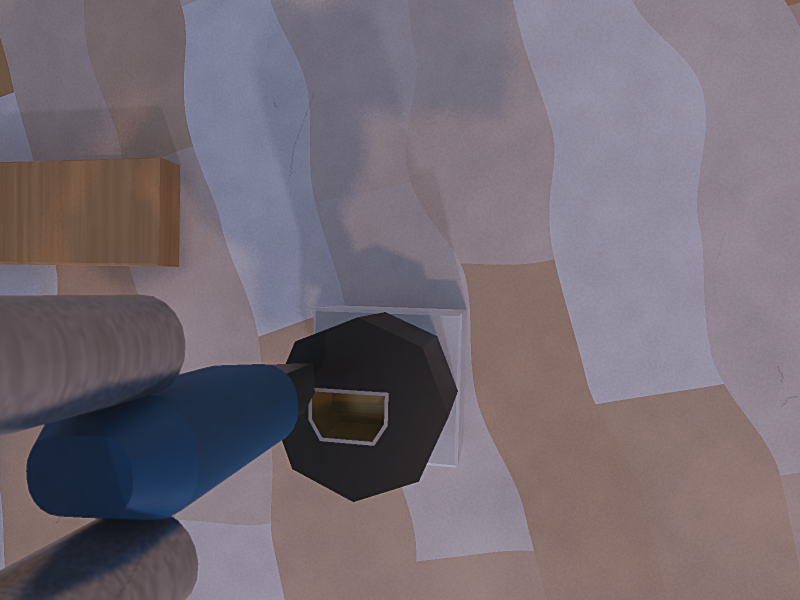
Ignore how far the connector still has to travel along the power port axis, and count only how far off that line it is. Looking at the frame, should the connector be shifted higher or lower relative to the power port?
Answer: Lower

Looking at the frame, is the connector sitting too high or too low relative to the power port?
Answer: Too high

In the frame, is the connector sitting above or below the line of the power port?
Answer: Above

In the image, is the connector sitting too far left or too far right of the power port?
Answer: Left

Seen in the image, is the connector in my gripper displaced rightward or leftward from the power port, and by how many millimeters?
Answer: Leftward, 12 mm

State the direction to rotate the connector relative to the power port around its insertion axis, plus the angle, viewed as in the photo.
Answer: clockwise, 4.9°

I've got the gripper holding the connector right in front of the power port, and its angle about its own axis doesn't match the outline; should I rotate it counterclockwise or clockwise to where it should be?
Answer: Rotate it 4.9° clockwise.

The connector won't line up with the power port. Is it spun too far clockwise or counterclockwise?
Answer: It's spun 4.9° too far counterclockwise.
